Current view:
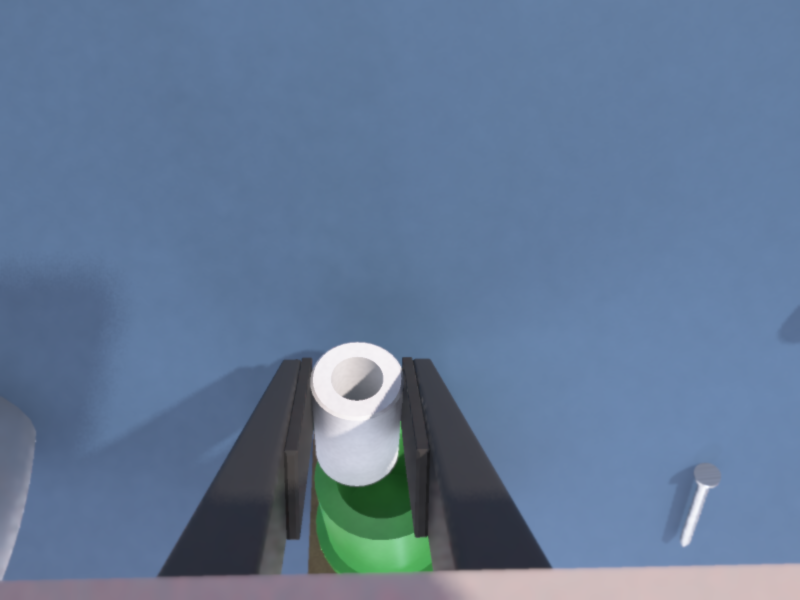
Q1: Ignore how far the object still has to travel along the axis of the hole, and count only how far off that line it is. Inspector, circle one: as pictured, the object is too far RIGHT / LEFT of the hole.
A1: Left
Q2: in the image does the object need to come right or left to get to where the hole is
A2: right
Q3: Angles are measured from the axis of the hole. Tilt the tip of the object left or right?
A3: Right
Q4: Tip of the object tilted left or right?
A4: Left
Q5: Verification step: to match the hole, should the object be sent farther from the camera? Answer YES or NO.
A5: NO
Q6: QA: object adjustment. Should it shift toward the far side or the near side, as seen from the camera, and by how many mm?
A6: Near side, 4.4 mm
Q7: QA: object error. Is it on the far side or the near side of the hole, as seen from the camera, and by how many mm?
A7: Far side, 4.4 mm
